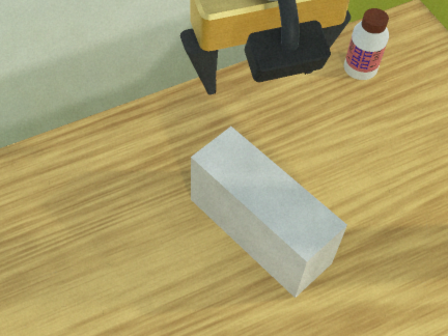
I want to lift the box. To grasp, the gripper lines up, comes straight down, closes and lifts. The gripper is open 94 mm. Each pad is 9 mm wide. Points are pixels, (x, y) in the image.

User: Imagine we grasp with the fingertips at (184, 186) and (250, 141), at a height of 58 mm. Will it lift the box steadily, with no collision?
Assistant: Yes
